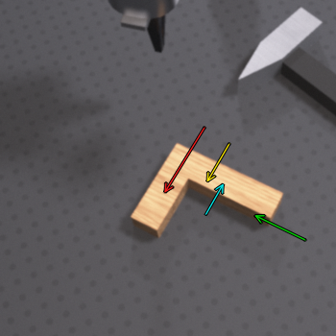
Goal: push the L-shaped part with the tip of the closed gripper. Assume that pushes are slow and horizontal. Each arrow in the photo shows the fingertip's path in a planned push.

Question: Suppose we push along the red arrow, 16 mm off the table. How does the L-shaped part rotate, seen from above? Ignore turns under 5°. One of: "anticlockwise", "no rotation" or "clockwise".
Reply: anticlockwise
